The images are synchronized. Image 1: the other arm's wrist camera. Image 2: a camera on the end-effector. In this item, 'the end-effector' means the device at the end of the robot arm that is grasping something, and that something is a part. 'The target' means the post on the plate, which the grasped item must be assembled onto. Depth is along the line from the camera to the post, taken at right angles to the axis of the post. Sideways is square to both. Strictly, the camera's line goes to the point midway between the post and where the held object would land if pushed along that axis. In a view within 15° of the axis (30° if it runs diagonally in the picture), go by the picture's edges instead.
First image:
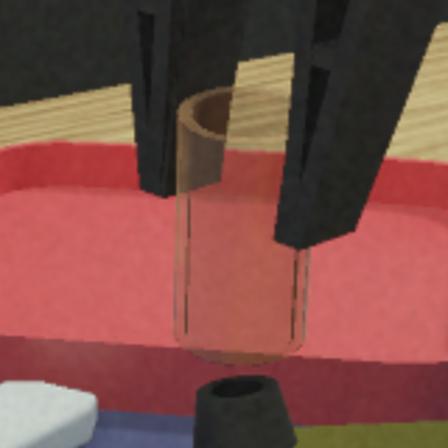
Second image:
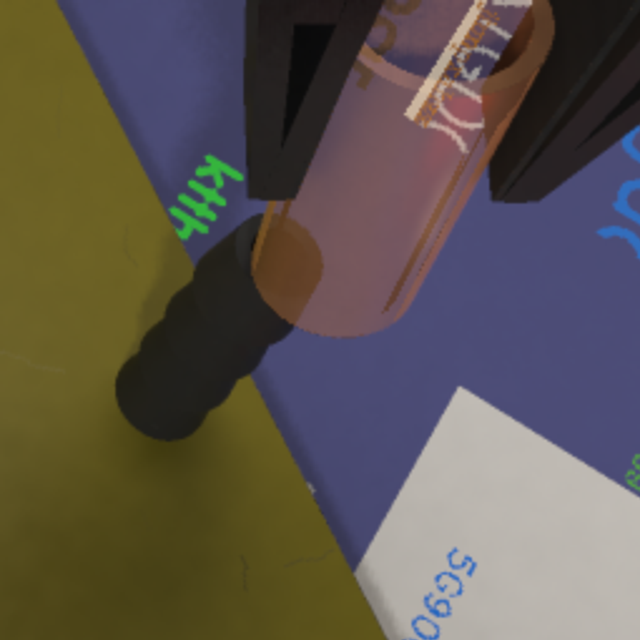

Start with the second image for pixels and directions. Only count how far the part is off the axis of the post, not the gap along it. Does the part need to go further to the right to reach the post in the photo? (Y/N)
N
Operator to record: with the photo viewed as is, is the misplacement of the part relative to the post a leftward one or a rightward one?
Rightward
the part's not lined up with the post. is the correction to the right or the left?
to the left
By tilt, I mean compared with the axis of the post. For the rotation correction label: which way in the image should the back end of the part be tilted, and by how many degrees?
Right, 14°
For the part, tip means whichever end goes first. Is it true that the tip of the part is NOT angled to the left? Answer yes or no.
yes
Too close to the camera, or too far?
Too close.
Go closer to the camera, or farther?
Farther.
